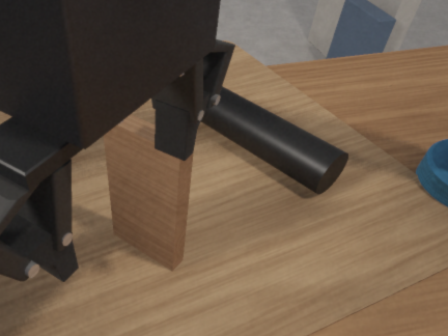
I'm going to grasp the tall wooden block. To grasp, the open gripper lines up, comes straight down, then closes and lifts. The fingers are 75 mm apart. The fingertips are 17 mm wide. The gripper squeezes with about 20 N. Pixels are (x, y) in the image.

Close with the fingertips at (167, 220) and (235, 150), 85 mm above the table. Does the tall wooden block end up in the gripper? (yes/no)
no
